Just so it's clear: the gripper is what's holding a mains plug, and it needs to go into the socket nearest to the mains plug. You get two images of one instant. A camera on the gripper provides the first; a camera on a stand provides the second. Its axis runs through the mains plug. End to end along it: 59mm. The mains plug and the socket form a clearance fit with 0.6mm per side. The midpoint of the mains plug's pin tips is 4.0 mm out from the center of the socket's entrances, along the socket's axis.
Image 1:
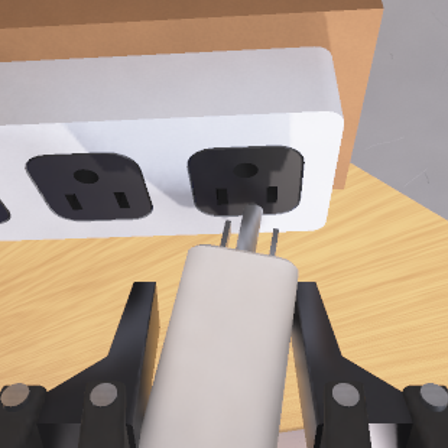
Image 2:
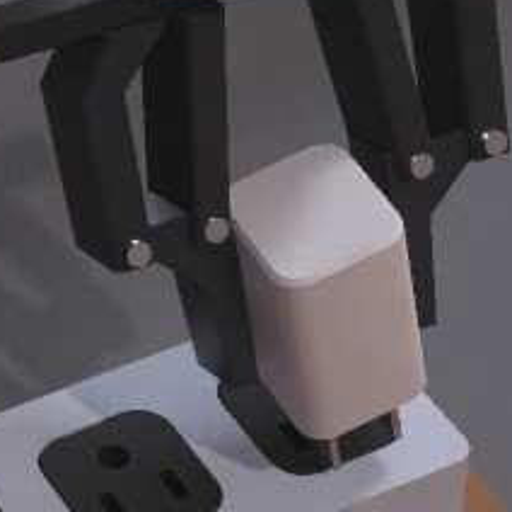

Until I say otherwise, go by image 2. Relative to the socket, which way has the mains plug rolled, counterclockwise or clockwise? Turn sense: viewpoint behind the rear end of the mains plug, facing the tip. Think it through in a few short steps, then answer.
Across its tip, its midline runs from (312, 442) to (379, 409)
Matched to the socket, that would run from (313, 443) to (378, 407)
So it's rolled about 4° clockwise
Answer: clockwise

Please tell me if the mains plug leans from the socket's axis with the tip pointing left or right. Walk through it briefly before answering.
Tip at (345, 425)
50 mm back along its center line: (314, 243)
If it were straight, that would be at (362, 222)
The difference has a component of 46.4 px left
At about 5.78 px/mm, that's 46.4 / 5.78 = 8.0 mm
Its rear end leans asin(8.0 / 50) = 9° that way, so its tip points right
Answer: right

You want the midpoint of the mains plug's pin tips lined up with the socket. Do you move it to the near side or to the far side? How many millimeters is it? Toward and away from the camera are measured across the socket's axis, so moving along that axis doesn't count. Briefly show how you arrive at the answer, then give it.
Image 2: tip at (345, 425), socket at (308, 407)
Image 1: tip at (252, 219), socket at (246, 184)
Let g be the gap along the axis, d the offset away from image 2's camera, and s the offset to the right in image 2
s ≈ 7.1 mm
In image 2 it looks -2.5 mm out along the axis: 0.71 g + 0.7 d - 0.01 s = -2.5
In image 1 it looks 9.2 mm out along the axis: 0.82 g - 0.46 d + 0.33 s = 9.2
Solving: g = 4.1 mm, d = -7.6 mm
Answer: 7.6 mm to the far side

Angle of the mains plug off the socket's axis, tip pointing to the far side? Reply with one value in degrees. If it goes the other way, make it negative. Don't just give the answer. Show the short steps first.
If it were straight, the mains plug would be seen about 45° from end-on
It's seen about 39° from end-on
Its rear end leans 45 - 39 = 6° to the near side, so its tip points to the far side
Answer: 6

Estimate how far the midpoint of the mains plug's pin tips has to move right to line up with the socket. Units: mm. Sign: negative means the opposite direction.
-7.1

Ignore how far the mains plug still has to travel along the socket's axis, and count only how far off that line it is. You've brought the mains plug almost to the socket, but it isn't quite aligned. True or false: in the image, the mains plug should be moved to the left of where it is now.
True
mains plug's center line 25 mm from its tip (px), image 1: (235, 311)
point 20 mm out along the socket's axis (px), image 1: (248, 257)
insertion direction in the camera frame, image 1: [0.00, -0.81, 0.59]
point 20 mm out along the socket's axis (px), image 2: (314, 329)
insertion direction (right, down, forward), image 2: [0.04, 0.82, 0.57]
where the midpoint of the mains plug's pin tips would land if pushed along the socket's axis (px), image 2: (344, 441)
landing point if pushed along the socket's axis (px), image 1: (252, 206)

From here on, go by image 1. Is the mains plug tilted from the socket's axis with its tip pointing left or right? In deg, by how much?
11 deg right
